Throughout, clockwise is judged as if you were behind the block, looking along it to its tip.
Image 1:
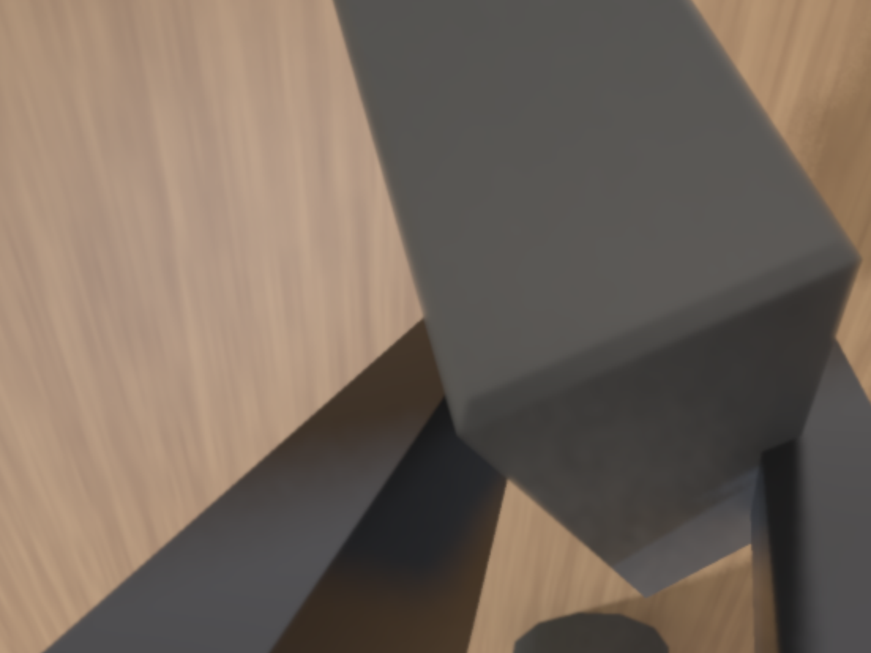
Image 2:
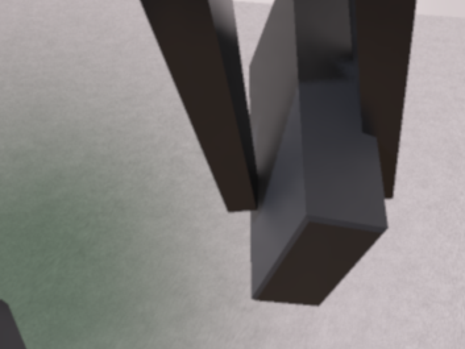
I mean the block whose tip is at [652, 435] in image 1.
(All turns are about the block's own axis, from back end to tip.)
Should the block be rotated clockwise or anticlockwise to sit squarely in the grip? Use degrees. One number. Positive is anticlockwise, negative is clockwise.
-26

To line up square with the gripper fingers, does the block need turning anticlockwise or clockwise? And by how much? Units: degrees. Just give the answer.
26 deg clockwise
